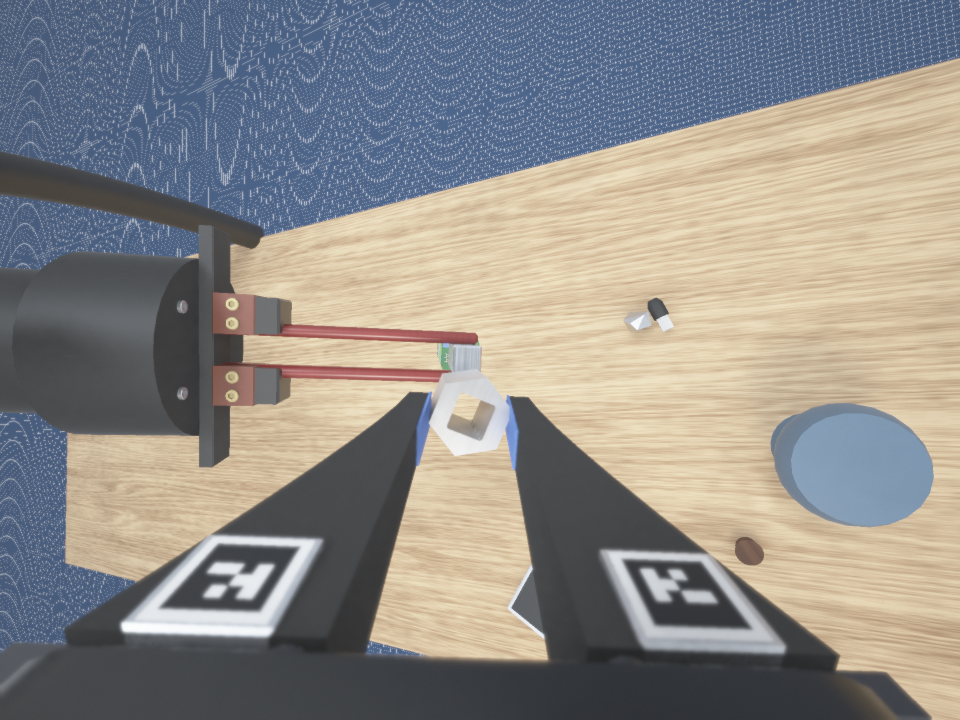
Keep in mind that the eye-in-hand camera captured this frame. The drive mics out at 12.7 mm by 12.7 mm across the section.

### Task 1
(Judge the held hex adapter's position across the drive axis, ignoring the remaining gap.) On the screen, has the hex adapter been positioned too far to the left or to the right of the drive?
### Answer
It has been positioned too far to the left.

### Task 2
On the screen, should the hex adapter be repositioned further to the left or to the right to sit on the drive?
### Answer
It should be repositioned further to the right.

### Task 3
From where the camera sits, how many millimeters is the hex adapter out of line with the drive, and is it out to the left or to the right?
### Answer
2.8 mm, to the left

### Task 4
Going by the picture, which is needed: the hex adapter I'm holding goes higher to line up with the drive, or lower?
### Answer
higher

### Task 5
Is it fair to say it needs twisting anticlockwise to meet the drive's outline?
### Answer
Yes

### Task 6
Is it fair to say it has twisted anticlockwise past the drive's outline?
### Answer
No

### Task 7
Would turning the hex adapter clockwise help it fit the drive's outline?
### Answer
No.
